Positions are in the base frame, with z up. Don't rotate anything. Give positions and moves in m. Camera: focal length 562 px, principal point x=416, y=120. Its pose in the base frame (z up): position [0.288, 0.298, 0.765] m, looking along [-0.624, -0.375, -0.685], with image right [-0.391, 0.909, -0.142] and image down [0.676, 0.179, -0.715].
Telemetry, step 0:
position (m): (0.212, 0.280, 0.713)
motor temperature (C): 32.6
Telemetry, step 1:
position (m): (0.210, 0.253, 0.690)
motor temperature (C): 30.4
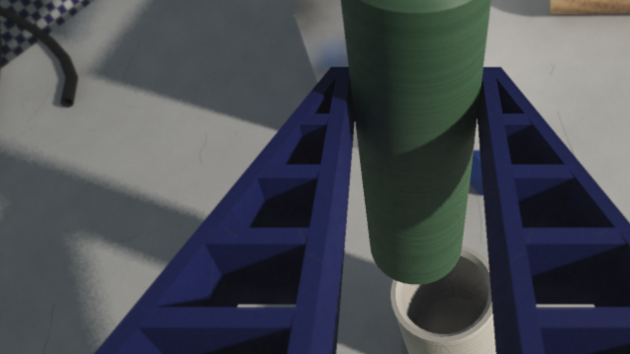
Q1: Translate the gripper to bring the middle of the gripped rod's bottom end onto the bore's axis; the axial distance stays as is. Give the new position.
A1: (0.208, 0.258, 0.690)
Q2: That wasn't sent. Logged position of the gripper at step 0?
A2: (0.212, 0.280, 0.713)
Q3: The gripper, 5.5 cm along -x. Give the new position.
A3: (0.155, 0.253, 0.690)
